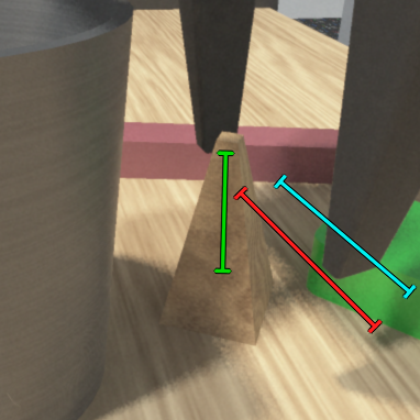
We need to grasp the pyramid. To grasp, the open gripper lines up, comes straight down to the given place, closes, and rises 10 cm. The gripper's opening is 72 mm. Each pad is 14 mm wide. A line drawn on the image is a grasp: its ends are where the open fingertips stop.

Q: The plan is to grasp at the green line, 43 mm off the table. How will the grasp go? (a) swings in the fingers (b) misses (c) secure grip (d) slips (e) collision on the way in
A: c
